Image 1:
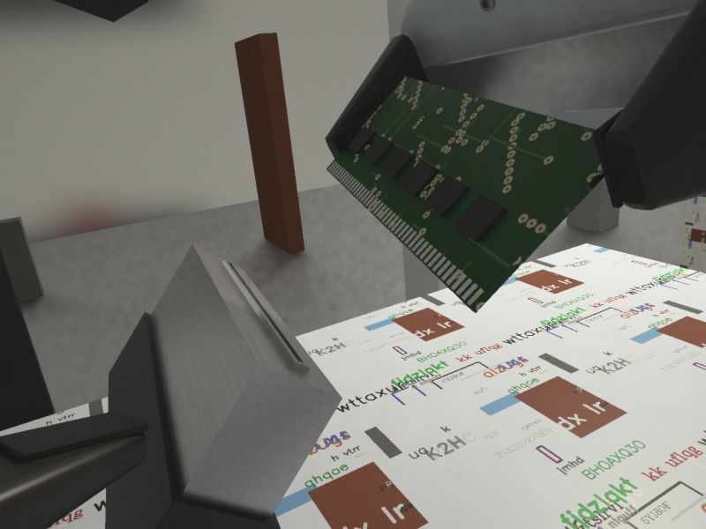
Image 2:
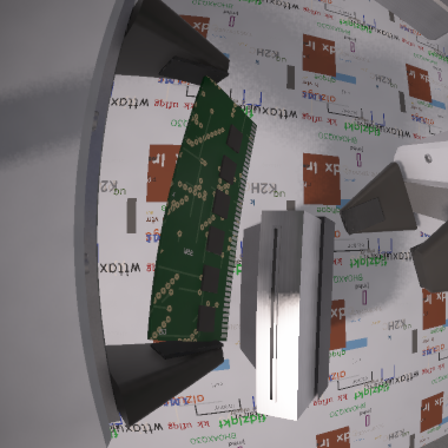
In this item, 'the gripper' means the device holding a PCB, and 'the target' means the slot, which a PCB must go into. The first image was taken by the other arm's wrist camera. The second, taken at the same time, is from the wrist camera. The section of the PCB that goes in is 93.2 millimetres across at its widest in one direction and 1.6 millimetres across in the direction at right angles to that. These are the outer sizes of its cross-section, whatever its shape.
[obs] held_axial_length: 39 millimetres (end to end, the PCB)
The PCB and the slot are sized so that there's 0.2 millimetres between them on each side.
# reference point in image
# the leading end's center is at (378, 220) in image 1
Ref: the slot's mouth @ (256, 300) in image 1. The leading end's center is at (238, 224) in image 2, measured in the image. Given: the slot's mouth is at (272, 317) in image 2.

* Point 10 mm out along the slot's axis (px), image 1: (272, 274)
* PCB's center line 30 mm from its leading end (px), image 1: (459, 128)
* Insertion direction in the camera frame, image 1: [-0.51, 0.86, 0.03]
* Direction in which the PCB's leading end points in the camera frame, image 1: [-0.66, 0.74, 0.12]
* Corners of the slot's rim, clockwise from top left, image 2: (274, 231), (277, 231), (273, 397), (269, 396)
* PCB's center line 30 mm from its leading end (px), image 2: (189, 198)
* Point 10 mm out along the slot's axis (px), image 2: (264, 320)
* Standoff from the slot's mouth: 40.5 mm
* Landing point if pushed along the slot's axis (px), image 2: (276, 233)
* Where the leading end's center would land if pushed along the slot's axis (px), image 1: (296, 356)
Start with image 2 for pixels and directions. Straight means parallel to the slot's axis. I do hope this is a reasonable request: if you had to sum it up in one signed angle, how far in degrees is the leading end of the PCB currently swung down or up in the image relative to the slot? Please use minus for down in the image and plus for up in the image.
-11°
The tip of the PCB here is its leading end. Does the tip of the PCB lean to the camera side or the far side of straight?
It leans to the camera side, by 6°.
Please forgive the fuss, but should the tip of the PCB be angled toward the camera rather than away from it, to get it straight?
No
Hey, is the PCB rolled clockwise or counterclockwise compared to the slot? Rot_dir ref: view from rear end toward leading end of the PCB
Counterclockwise
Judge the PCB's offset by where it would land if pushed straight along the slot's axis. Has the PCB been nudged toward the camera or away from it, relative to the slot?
Toward it
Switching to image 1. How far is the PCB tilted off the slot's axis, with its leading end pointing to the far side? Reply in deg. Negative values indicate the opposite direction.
6
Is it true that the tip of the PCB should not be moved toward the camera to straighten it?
No
